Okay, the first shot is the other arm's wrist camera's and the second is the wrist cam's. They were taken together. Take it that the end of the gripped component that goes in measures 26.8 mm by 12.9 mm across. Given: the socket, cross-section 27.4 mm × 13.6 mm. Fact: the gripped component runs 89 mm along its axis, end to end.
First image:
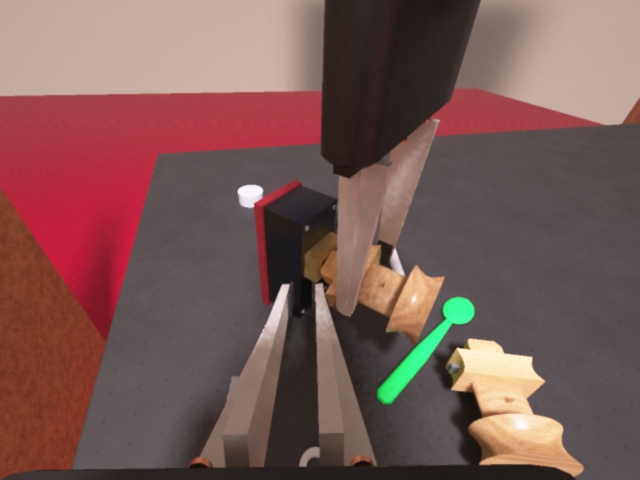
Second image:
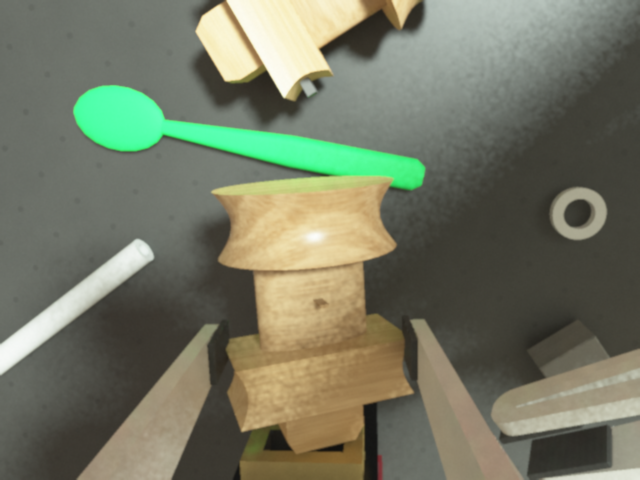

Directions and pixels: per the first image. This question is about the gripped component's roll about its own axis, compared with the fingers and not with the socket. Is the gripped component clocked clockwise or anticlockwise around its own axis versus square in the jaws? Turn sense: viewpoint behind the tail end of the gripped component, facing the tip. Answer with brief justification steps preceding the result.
Across its tip, its midline runs from (320, 273) to (333, 253)
Square in the fingers, that would run from (320, 270) to (333, 256)
So it's rolled about 19° anticlockwise
Answer: Anticlockwise
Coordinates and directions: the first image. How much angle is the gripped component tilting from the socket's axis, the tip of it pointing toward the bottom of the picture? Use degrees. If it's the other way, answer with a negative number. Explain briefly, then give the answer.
Tip at (327, 263)
50 mm back along its center line: (380, 288)
If it were straight, that would be at (379, 289)
The difference has a component of 1.4 px toward the top of the picture
At about 1.26 px/mm, that's 1.4 / 1.26 = 1.1 mm
Its tail end leans asin(1.1 / 50) = 1° that way, so its tip points toward the bottom of the picture
Answer: +1
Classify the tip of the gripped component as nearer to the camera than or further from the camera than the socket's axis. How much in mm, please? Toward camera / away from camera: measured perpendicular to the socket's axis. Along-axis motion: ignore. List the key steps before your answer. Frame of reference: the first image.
The first image: tip at (327, 263), socket at (330, 259)
The second image: tip at (321, 439), socket at (305, 440)
Let g be the gap along the axis, d the offset away from the first image's camera, and s the offset downward in the first image
s ≈ 4.1 mm
In the first image it looks -0.9 mm out along the axis: 0.94 g + 0.35 d = -0.9
In the second image it looks 5.7 mm across the axis (right is positive): -0.6 d + 0.8 s = 5.7
Solving: g = 0.5 mm, d = -4.0 mm
Answer: 4.0 mm nearer
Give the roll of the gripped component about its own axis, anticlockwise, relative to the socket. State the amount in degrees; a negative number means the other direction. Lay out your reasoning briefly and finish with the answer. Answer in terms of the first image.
Across its tip, its midline runs from (320, 273) to (333, 253)
Matched to the socket, that would run from (320, 270) to (333, 256)
So it's rolled about 23° anticlockwise
Answer: +23
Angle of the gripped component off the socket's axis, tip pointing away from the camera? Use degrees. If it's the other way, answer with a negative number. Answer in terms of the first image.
-1
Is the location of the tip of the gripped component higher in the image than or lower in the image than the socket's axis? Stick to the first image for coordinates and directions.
Lower
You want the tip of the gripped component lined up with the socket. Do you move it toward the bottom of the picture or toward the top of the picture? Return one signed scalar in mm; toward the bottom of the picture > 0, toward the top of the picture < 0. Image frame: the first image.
-4.1
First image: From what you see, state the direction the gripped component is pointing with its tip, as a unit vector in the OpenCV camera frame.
[-0.83, -0.37, 0.41]
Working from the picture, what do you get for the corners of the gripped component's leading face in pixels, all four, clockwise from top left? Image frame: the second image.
(288, 438), (345, 425), (355, 439), (296, 454)
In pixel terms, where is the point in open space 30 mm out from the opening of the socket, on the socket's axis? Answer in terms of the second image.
(302, 359)
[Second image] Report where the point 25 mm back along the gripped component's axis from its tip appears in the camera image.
(317, 371)
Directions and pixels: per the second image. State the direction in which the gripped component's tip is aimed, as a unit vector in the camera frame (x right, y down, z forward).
[0.06, 0.98, 0.19]
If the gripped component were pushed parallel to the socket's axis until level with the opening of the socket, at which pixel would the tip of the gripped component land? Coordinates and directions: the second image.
(321, 440)
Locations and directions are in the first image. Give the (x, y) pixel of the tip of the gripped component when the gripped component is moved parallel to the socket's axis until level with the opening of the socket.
(326, 263)
